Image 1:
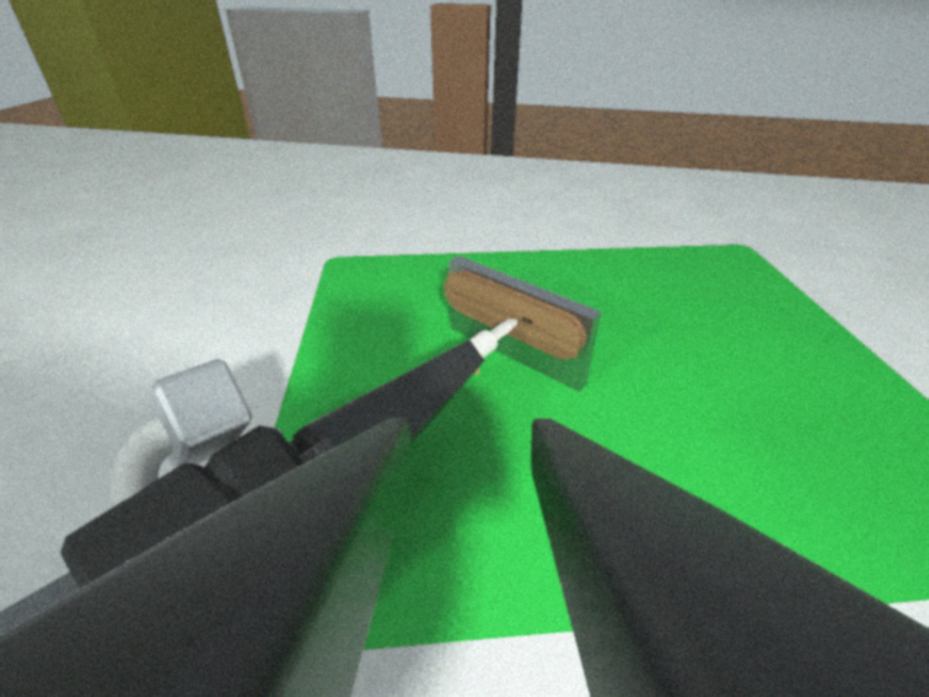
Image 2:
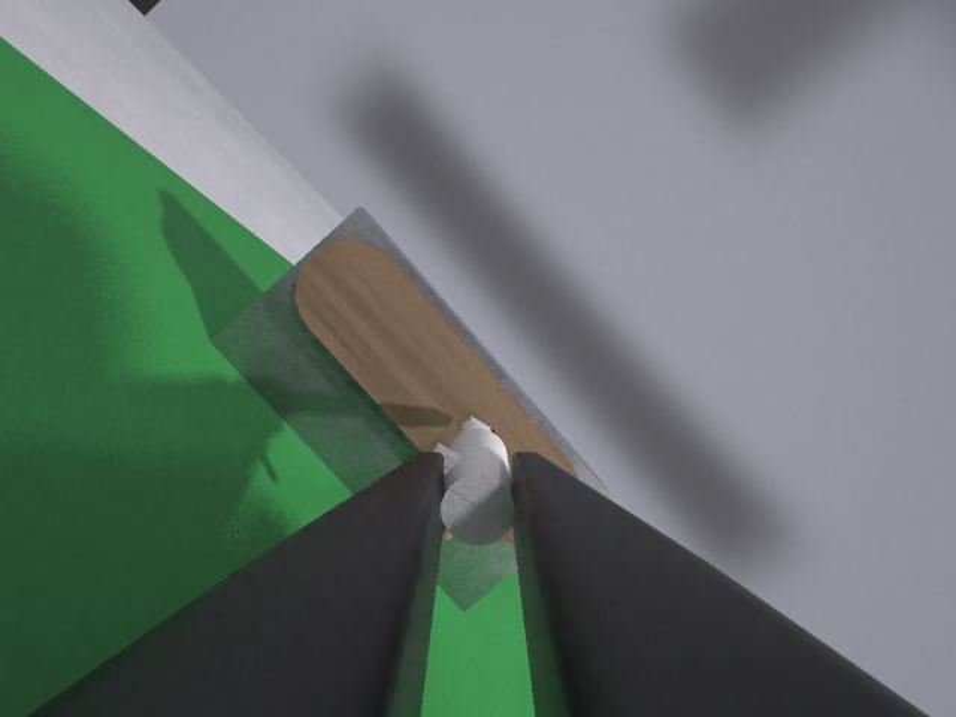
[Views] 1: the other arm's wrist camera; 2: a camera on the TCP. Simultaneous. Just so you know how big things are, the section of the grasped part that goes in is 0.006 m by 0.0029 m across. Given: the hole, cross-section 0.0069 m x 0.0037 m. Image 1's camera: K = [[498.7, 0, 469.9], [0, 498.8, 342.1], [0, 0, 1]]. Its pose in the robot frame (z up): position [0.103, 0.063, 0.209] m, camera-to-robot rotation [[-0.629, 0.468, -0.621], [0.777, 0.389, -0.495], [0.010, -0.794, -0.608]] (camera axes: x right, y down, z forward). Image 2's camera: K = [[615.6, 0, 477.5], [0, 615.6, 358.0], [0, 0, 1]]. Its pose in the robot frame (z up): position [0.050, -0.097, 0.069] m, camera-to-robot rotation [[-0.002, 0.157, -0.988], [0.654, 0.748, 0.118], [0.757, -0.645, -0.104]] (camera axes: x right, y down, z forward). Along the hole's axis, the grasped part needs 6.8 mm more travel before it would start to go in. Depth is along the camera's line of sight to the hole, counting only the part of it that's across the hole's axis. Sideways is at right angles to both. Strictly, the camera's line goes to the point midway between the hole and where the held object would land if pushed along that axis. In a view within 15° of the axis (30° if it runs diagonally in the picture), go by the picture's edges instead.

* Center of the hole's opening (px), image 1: (527,320)
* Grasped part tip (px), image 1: (513,321)
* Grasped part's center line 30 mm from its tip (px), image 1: (481,345)
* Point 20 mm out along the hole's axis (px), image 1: (507,336)
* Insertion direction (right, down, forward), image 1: [0.63, -0.47, 0.62]
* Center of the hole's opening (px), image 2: (489,437)
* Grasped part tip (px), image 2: (477,426)
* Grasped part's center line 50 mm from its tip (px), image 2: (477,503)
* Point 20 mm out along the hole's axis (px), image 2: (491,461)
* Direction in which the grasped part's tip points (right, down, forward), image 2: [0.00, -0.15, 0.99]
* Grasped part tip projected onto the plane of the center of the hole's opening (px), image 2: (478,419)
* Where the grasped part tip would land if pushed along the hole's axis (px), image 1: (519,316)
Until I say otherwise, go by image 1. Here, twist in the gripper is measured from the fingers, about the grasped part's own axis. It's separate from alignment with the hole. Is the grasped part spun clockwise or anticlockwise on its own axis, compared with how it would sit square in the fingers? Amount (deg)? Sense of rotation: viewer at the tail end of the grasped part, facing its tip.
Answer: Clockwise, 31°
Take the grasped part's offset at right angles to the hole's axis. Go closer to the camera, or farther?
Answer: Closer.
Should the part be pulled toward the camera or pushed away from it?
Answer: pulled
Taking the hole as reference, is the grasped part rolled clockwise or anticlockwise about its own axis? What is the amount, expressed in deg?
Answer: Anticlockwise, 19°
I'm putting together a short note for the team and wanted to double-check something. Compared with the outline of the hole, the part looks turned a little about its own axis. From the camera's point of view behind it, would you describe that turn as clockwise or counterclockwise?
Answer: Counterclockwise
